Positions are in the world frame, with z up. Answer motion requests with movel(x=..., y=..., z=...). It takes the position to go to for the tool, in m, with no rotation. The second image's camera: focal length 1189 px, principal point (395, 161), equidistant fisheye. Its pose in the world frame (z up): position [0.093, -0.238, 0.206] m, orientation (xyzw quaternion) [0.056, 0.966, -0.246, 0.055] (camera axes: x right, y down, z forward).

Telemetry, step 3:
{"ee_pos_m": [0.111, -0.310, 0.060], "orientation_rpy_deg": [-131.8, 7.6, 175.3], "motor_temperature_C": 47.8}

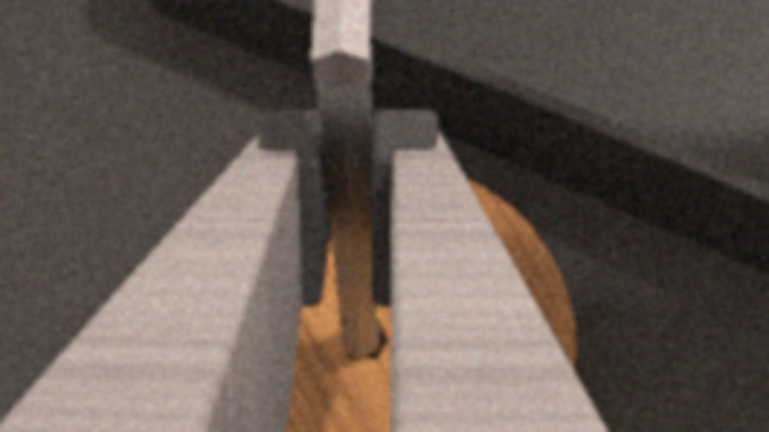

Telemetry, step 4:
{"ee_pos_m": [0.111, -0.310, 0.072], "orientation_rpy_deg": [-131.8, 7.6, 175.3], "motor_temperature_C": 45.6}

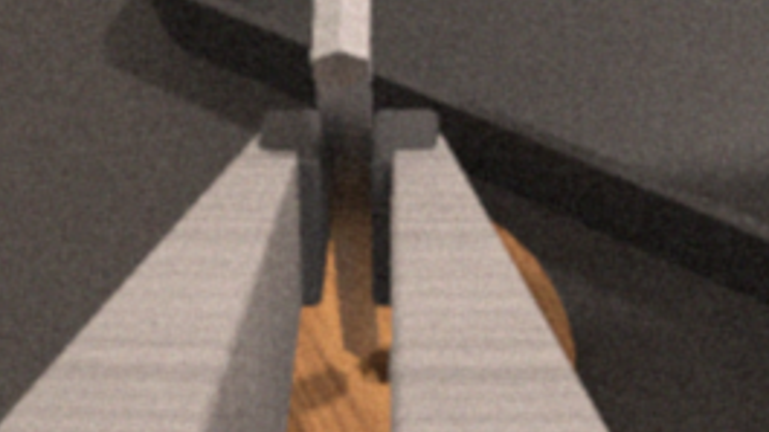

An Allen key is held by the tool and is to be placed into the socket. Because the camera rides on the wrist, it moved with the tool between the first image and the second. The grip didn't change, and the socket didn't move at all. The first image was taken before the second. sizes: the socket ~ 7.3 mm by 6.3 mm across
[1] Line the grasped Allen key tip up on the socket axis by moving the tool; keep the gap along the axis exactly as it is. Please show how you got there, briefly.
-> Now at [0.111, -0.310, 0.072]
Move by [-0.001, 0.000, 0.000]
x: 0.111 - 0.001 = 0.110
y: -0.310 + 0.000 = -0.310
z: 0.072 + 0.000 = 0.072
So: movel(x=0.110, y=-0.310, z=0.072)
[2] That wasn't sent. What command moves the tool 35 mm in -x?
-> movel(x=0.076, y=-0.310, z=0.072)
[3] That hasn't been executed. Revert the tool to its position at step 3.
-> movel(x=0.111, y=-0.310, z=0.060)
